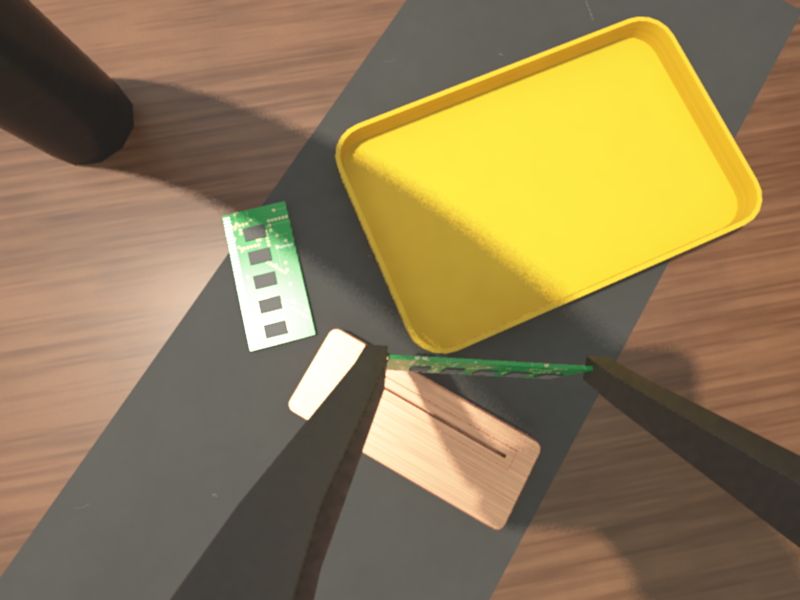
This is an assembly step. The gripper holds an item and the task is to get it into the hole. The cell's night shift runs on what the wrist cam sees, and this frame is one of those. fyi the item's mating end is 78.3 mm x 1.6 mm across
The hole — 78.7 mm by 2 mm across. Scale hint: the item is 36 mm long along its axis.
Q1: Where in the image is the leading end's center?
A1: [467, 373]

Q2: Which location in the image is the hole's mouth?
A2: [436, 417]

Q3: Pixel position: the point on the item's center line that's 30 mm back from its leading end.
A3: [488, 364]

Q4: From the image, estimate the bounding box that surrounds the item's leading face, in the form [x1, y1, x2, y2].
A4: [387, 366, 544, 378]

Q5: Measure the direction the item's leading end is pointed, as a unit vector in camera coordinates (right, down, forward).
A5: [-0.10, 0.29, 0.95]

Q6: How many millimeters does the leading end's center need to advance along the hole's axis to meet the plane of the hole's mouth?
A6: Hard to tell from nearly end-on: probably 7 to 28 mm. A look from the side would help.

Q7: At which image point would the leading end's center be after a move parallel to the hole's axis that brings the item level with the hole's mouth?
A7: [460, 370]

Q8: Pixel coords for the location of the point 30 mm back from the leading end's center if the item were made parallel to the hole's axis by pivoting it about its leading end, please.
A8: [482, 377]

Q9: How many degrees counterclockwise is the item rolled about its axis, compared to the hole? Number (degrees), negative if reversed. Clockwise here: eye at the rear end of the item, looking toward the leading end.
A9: 26

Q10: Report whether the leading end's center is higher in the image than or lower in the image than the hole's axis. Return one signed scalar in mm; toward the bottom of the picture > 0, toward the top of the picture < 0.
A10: -23

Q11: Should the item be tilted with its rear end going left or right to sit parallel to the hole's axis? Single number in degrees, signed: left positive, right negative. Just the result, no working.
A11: 5

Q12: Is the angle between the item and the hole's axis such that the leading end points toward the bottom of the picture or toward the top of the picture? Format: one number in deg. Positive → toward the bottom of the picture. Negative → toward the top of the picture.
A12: 10
